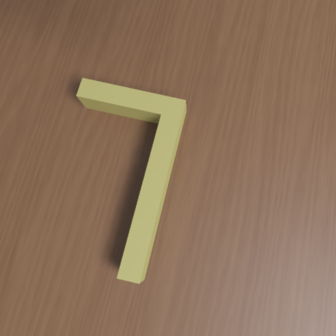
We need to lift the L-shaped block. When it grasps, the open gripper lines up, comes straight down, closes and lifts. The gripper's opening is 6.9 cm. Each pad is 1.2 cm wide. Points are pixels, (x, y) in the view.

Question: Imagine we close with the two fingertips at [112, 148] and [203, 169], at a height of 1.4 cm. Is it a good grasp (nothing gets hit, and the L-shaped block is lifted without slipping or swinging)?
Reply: Yes
